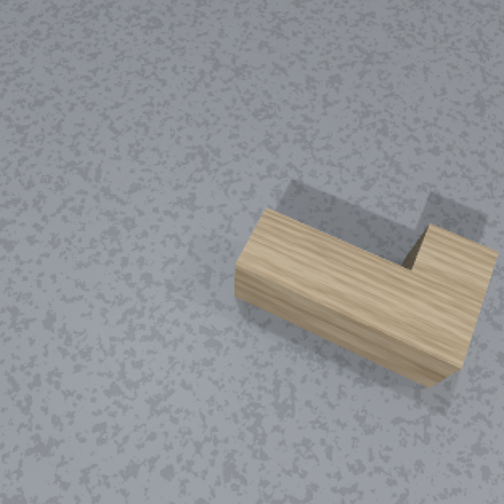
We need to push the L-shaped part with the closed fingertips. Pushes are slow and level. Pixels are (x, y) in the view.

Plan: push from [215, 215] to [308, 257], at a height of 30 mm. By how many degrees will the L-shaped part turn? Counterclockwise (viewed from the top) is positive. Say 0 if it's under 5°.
0
